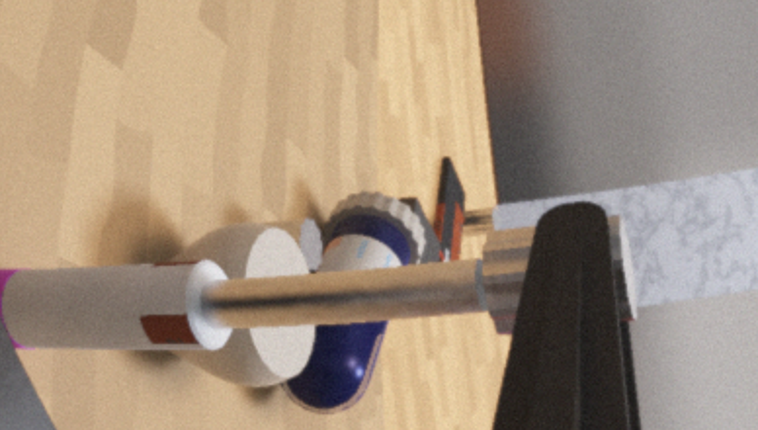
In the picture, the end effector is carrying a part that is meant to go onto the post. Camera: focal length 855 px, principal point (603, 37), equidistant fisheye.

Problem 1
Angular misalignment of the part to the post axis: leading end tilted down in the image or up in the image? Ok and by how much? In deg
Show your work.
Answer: Leading end at (496, 283)
10 mm back along its center line: (565, 276)
If it were straight, that would be at (565, 276)
The difference has a component of 0.1 px up in the image
At about 7.08 px/mm, that's 0.1 / 7.08 = 0.0 mm
Its tail end leans asin(0.0 / 10) = 0° that way
=> 0 deg

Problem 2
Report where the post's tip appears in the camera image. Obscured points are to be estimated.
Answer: (482, 285)

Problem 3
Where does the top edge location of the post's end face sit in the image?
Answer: (479, 257)

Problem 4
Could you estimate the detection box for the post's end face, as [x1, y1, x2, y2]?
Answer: [475, 258, 490, 312]

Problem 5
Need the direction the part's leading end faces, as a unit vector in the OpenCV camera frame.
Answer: [-0.99, 0.15, 0.07]

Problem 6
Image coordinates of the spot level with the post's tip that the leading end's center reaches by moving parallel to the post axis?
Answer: (482, 285)

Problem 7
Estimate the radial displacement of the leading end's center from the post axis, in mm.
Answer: 0.1 mm
